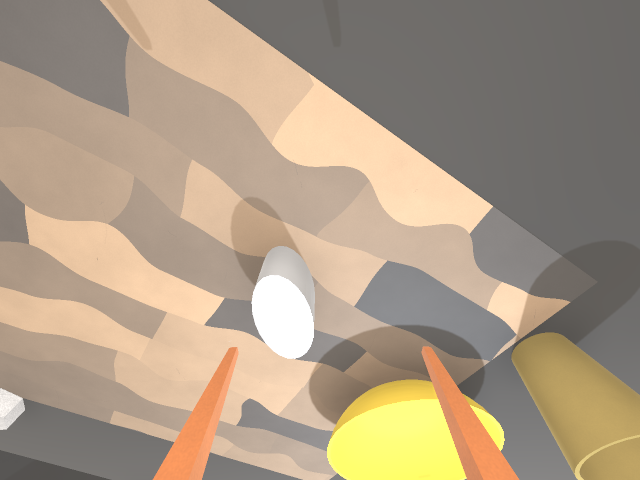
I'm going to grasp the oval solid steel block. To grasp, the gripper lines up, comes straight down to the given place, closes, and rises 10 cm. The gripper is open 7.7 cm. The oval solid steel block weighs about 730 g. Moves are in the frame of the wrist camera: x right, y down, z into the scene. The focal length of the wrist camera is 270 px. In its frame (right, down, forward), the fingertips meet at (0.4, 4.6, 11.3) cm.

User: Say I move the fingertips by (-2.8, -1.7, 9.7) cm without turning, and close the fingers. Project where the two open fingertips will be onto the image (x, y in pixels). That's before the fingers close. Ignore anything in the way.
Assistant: (239, 278) and (339, 277)

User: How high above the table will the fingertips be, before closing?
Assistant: 0.6 cm

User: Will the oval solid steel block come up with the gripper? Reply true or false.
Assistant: true
